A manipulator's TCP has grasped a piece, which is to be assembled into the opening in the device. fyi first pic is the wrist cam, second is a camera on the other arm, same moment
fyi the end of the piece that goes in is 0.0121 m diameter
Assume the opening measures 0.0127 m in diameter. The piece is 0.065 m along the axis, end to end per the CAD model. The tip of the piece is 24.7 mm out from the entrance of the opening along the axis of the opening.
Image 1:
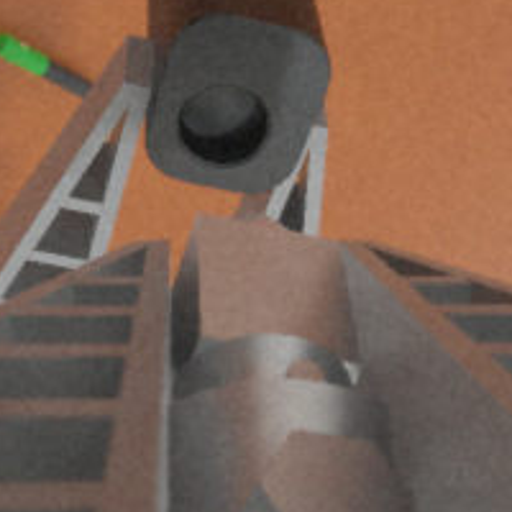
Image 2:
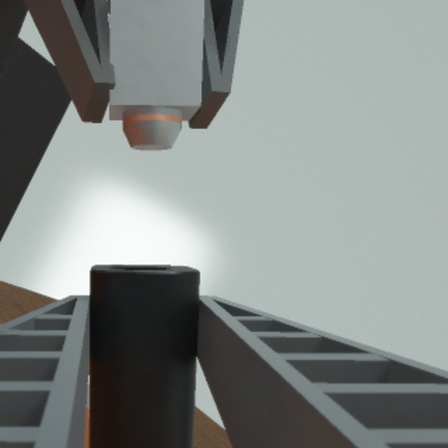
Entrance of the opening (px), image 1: [223, 128]
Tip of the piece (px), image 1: [248, 238]
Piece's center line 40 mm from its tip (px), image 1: [270, 504]
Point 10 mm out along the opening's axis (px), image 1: [226, 169]
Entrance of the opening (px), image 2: [139, 268]
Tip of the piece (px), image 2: [151, 147]
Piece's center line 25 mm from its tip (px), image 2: [153, 14]
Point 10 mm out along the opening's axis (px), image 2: [140, 220]
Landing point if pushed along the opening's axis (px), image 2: [148, 268]
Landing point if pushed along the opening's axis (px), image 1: [237, 129]
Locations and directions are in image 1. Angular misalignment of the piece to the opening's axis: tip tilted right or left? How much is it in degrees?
Right, 1 degree
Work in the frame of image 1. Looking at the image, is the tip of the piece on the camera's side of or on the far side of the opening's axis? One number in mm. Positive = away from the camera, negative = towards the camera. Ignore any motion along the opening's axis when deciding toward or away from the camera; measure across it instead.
0.3
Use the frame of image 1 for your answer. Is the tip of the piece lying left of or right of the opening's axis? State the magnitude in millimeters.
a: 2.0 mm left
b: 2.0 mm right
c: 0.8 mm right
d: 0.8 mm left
b
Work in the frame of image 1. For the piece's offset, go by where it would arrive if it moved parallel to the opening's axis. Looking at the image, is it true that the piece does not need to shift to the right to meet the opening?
Yes
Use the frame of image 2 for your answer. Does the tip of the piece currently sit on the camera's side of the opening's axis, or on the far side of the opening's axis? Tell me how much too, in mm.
Far side, 0.6 mm
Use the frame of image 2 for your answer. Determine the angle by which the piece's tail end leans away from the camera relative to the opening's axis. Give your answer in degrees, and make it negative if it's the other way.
-1
